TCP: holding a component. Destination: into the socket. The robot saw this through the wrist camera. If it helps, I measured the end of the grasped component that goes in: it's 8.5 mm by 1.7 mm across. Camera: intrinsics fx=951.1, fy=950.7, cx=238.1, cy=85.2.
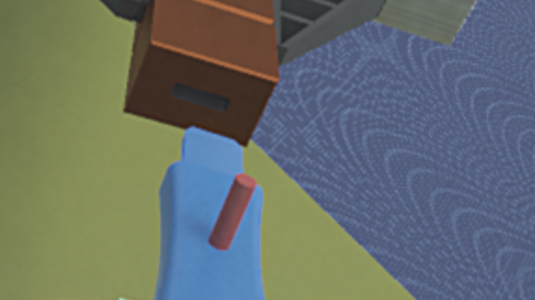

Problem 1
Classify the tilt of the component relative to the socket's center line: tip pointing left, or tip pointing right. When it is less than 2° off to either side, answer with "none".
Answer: none
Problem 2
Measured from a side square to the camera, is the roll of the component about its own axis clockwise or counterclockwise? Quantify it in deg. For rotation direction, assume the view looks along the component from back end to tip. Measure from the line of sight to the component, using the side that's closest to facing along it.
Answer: 19° clockwise
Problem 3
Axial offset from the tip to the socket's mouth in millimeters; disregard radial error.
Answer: 17.2 mm
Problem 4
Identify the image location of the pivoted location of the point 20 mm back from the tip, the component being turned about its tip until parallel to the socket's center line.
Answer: (210, 235)
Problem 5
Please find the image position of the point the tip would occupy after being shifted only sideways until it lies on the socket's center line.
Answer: (198, 165)
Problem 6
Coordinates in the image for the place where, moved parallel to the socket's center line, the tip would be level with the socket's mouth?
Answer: (212, 70)
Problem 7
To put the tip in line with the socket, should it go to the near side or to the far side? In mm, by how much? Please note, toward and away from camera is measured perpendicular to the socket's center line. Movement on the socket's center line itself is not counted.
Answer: 5.2 mm to the far side
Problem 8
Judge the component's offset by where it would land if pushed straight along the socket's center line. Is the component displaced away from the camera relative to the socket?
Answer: No
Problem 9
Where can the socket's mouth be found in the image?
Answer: (200, 97)
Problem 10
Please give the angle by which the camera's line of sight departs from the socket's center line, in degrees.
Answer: 36
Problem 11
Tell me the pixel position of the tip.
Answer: (212, 137)
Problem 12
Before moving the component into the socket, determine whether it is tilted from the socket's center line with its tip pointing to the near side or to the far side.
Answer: Far side
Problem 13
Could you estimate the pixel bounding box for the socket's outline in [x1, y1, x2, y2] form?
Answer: [170, 83, 230, 111]
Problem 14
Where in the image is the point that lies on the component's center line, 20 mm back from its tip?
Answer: (210, 211)
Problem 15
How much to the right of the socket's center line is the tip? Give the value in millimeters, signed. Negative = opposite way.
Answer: 1.9
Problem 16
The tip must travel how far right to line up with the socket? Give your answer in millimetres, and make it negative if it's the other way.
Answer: -1.9
